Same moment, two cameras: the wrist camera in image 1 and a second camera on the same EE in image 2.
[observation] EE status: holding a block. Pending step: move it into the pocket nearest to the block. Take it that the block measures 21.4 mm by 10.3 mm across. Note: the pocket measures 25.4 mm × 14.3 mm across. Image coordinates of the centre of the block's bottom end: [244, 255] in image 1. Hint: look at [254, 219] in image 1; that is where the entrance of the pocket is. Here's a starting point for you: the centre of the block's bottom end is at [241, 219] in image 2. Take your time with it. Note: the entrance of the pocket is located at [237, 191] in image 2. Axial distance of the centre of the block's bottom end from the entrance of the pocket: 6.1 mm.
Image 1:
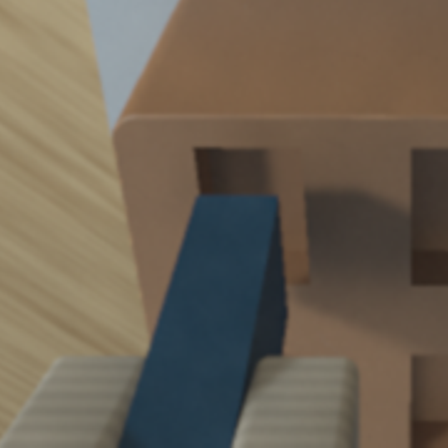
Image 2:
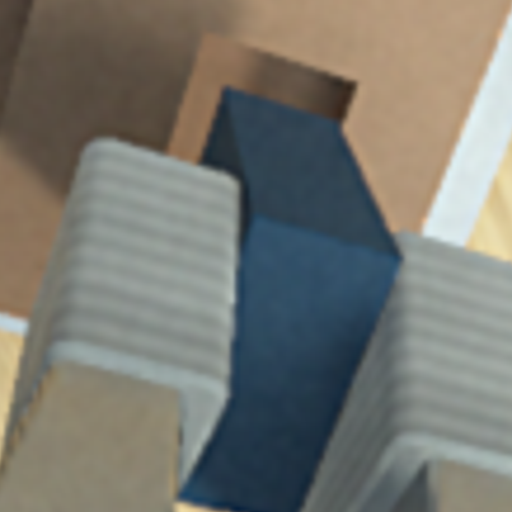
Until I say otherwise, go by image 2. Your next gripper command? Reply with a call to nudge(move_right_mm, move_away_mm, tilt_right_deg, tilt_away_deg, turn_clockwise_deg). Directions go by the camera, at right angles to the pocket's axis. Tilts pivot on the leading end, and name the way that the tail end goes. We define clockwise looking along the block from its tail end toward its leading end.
nudge(0.2, -0.4, 0, 0, 0)
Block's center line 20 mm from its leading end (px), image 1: [208, 421]
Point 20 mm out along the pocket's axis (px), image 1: [220, 365]
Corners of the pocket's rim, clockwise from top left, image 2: [205, 31], [359, 82], [266, 335], [121, 295]
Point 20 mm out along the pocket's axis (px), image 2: [257, 275]
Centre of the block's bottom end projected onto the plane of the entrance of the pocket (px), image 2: [236, 195]
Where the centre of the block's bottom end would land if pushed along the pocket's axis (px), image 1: [253, 217]
